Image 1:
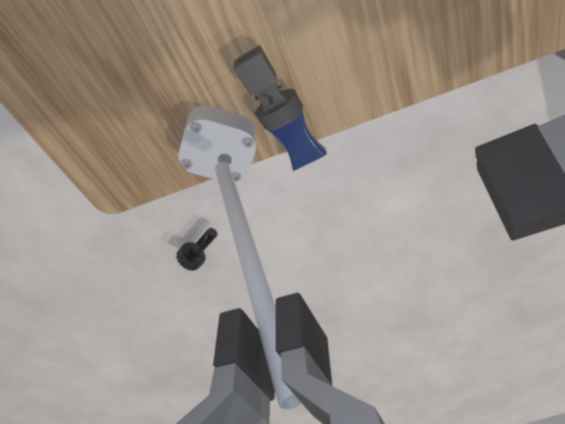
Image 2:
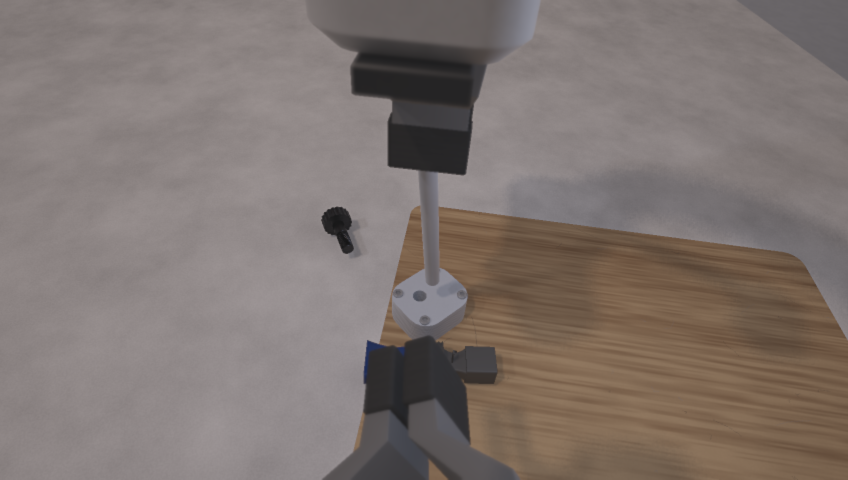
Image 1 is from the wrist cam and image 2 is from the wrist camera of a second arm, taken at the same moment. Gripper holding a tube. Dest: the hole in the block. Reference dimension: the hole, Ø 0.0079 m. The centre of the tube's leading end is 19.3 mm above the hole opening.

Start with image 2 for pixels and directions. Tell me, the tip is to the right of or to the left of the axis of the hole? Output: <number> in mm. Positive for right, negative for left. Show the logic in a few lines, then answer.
Tip at (432, 279), hole at (419, 295)
Gap along the axis ≈ 19.3 mm
Pushed straight in, it lands at (430, 301)
Its miss has a component of 11.0 px right
Scale that way ≈ 1.77 px/mm
Offset = 11.0 / 1.77 = 6.2 mm
=> 6.2

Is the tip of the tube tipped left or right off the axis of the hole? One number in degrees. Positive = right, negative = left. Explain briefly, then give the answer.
Tip at (432, 279)
50 mm back along its center line: (430, 225)
If it were straight, that would be at (439, 209)
The difference has a component of 7.7 px left
At about 2.22 px/mm, that's 7.7 / 2.22 = 3.5 mm
Its tail end leans asin(3.5 / 50) = 4° that way, so its tip points right
=> 4

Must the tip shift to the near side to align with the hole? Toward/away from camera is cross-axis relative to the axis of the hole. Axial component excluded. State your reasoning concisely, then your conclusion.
Image 2: tip at (432, 279), hole at (419, 295)
Image 1: tip at (222, 168), hole at (224, 160)
Let g be the gap along the axis, d the offset away from image 2's camera, and s the offset to the right in image 2
s ≈ 6.2 mm
In image 2 it looks 8.9 mm out along the axis: 0.61 g + 0.79 d - 0.01 s = 8.9
In image 1 it looks -0.7 mm across the axis (right is positive): -0.82 d - 0.57 s = -0.7
Solving: g = 19.2 mm, d = -3.5 mm
=> No

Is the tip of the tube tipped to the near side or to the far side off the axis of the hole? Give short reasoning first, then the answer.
Tip at (432, 279)
50 mm back along its center line: (430, 225)
If it were straight, that would be at (439, 209)
The difference has a component of 14.9 px to the near side
At about 1.51 px/mm, that's 14.9 / 1.51 = 9.9 mm
Its tail end leans asin(9.9 / 50) = 11° that way, so its tip points to the far side
=> Far side
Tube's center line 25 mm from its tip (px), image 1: (230, 196)
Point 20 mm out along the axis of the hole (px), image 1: (222, 181)
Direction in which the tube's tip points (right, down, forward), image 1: [-0.27, -0.60, 0.76]
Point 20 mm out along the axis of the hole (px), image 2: (421, 272)
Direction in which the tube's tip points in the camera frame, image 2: [0.03, 0.55, 0.83]
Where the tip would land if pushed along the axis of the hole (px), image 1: (224, 148)

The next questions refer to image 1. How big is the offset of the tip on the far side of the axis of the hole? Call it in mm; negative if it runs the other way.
-7.1

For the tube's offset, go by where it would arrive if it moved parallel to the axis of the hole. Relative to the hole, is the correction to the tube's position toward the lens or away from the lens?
Away from the lens
